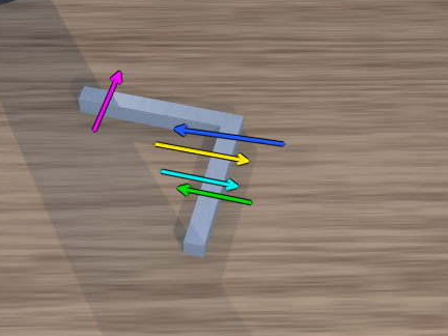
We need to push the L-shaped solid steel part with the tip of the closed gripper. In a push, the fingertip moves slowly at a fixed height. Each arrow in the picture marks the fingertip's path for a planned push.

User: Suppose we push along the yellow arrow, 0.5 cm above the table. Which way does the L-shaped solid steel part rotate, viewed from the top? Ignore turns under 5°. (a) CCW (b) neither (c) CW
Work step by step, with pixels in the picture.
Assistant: The push goes from [156, 144] to [246, 160].
In the picture, it goes mostly right.
The center of mass is at [184, 147].
The push's line passes through the center of mass.
Pushing right, through the center of mass, slides it with almost no turn.
Answer: b
